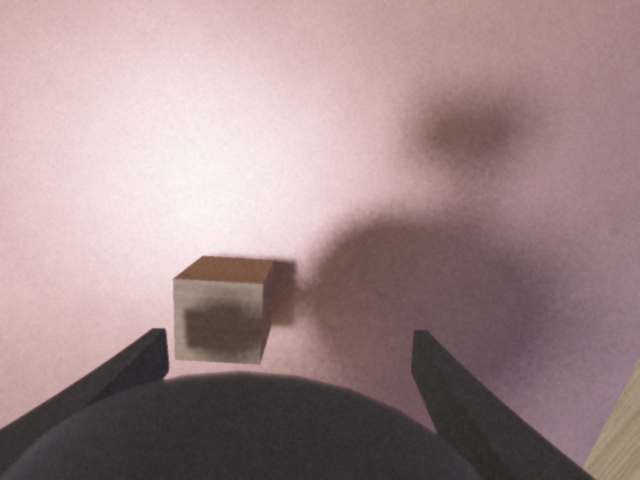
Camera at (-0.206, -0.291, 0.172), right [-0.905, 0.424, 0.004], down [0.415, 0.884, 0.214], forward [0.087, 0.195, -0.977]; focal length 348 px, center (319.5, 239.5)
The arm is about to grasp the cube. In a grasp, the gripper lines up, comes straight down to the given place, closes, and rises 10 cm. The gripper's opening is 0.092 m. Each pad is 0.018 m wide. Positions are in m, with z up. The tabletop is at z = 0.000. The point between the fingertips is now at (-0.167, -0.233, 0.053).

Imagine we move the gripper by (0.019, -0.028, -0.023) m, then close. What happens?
It's held firmly, and lifts cleanly.

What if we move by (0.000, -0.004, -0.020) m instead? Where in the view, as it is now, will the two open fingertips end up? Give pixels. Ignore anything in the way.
(182, 316) and (396, 318)

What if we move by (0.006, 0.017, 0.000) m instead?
(176, 391) and (413, 392)

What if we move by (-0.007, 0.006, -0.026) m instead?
(212, 324) and (416, 326)

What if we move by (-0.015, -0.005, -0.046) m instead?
(227, 280) and (412, 282)

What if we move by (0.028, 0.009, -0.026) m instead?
(148, 359) and (347, 360)

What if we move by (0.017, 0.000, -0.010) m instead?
(142, 352) and (367, 353)

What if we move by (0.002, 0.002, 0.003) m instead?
(162, 358) and (411, 359)
